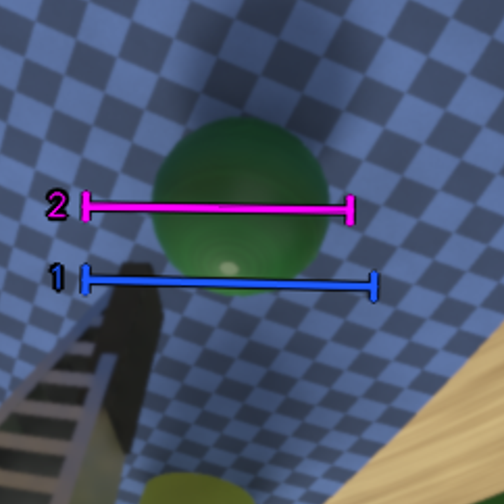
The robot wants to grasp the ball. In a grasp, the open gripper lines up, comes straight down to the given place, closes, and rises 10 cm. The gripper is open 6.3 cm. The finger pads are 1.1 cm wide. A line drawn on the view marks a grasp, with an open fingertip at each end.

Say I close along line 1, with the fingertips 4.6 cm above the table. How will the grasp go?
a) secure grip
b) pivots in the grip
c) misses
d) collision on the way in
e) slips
c
